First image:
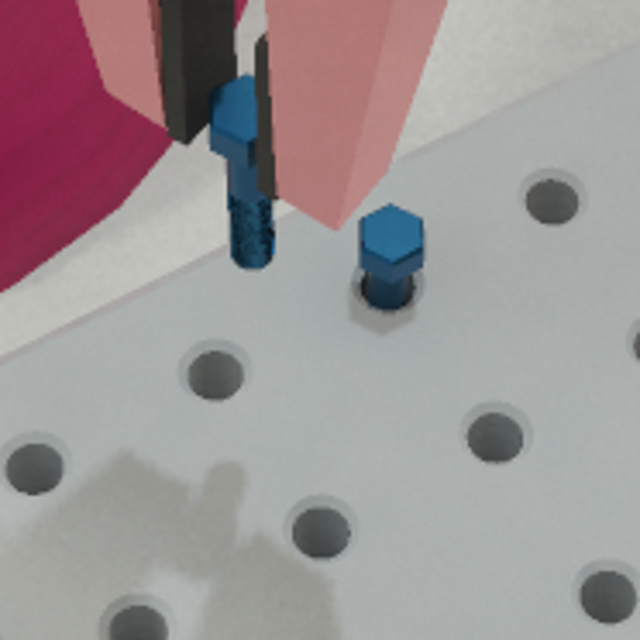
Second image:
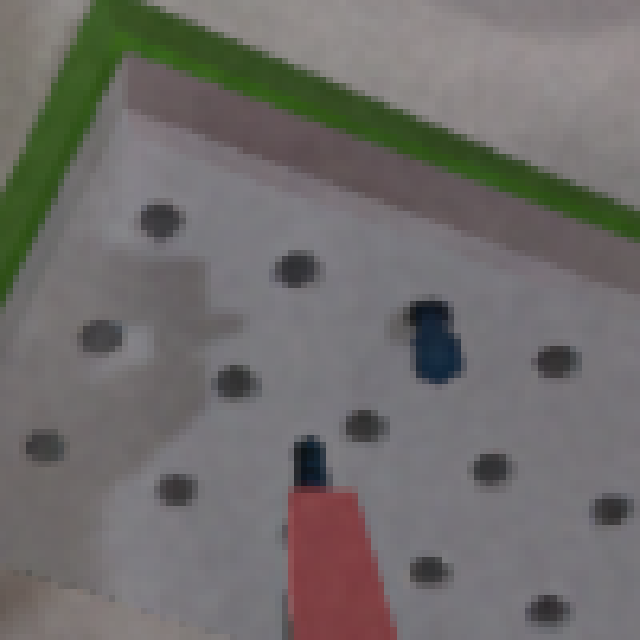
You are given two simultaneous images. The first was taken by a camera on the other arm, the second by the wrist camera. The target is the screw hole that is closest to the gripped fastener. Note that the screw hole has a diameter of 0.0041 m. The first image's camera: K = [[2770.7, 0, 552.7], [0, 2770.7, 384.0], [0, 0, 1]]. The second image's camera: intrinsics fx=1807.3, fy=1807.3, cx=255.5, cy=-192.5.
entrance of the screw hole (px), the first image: [215, 371]
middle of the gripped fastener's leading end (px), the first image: [252, 252]
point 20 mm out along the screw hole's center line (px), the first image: [210, 226]
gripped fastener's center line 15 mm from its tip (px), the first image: [248, 128]
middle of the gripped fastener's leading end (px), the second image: [309, 449]
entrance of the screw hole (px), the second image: [296, 273]
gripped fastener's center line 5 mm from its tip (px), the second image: [312, 488]
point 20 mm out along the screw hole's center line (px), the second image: [314, 407]
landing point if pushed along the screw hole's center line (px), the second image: [290, 305]
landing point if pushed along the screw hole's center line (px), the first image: [253, 402]
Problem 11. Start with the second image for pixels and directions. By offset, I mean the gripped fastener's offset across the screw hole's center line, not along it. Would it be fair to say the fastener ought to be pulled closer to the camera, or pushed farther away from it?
pulled
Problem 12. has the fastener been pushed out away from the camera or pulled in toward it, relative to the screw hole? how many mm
pushed out away from the camera, 4 mm
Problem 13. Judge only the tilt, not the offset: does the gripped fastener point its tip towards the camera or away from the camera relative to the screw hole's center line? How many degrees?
away, 0.2°
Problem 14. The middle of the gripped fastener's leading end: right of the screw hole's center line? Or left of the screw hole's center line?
left
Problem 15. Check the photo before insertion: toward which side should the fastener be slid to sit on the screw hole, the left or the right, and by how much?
The right, 1 mm
